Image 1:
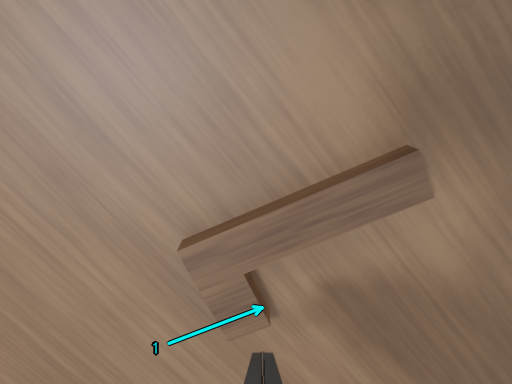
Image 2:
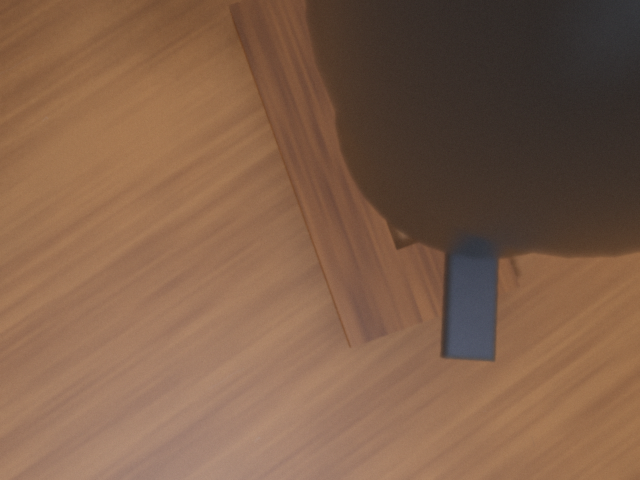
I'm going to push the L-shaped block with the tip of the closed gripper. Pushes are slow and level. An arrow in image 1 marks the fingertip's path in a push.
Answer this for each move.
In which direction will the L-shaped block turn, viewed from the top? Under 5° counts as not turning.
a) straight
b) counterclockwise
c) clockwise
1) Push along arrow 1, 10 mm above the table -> b
